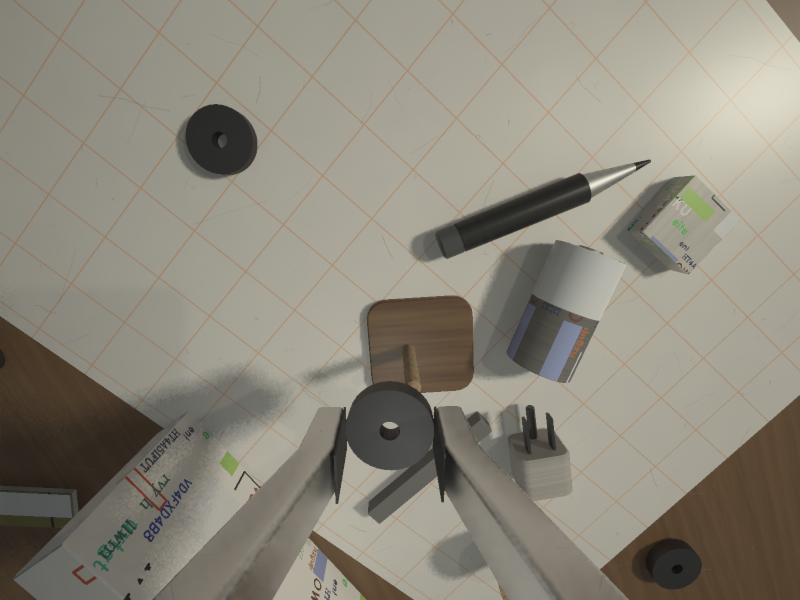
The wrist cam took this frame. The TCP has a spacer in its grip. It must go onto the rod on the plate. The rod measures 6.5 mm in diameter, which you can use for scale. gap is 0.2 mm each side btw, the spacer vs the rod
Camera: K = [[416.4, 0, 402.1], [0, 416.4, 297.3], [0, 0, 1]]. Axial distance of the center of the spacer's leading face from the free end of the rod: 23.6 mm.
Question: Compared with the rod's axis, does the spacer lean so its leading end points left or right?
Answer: Right

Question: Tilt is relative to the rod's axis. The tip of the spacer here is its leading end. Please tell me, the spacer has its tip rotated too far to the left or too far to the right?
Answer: Too far to the right.

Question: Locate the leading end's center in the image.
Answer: (390, 419)

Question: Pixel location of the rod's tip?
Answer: (413, 389)

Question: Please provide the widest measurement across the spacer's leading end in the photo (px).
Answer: 84 px

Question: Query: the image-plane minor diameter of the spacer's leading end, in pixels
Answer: 76 px

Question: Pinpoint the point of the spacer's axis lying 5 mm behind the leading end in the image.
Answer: (390, 427)

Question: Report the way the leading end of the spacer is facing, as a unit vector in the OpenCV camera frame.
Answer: [0.03, -0.23, 0.97]

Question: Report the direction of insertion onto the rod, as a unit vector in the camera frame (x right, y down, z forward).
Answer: [-0.03, -0.23, 0.97]

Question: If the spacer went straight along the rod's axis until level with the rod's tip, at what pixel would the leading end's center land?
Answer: (390, 390)

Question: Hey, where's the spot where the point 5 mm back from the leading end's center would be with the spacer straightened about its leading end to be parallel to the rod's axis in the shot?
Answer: (390, 427)
